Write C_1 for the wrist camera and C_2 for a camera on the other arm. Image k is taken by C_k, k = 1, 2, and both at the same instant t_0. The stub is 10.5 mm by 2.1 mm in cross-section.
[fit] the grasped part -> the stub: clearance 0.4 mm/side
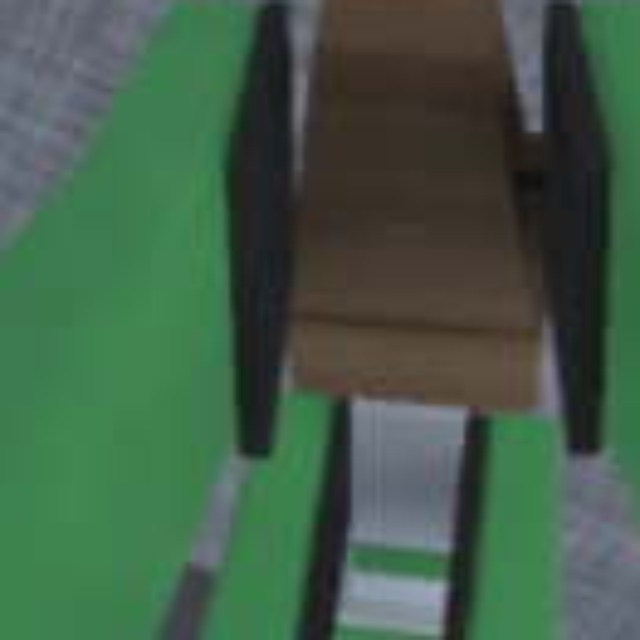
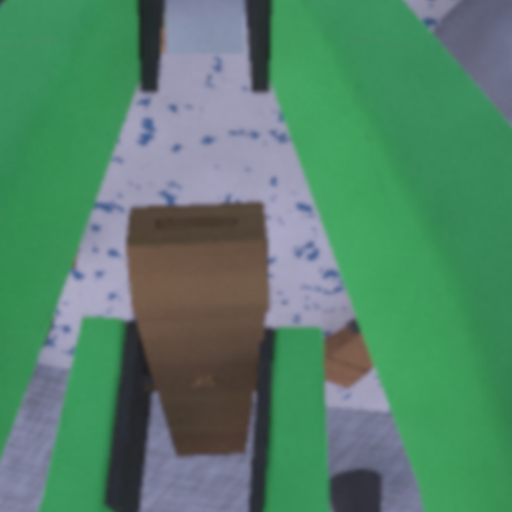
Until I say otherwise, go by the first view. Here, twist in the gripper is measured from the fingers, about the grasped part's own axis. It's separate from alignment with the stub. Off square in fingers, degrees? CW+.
+7°
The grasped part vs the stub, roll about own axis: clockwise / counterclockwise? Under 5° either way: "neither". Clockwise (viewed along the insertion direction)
neither
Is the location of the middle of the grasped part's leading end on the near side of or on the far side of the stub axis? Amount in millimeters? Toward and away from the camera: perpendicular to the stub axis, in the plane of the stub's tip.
Near side, 6.0 mm
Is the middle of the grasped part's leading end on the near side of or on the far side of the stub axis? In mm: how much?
Near side, 6.0 mm
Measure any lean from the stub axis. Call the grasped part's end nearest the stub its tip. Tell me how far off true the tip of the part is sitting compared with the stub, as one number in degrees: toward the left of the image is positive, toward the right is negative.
-3°
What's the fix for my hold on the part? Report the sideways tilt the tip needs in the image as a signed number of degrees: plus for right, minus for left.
-3°
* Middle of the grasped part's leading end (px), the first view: (421, 344)
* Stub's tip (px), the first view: (409, 405)
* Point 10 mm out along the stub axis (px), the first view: (411, 356)
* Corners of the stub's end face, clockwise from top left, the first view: (353, 389), (467, 401), (465, 422), (350, 409)
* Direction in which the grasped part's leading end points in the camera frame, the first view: [0.02, 0.67, 0.74]
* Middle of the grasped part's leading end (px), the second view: (196, 222)
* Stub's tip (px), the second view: (204, 50)
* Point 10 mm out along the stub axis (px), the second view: (204, 116)
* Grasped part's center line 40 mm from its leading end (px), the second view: (209, 428)
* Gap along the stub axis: 24.0 mm
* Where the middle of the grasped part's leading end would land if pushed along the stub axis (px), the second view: (196, 67)
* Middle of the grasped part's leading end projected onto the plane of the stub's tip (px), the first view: (414, 465)
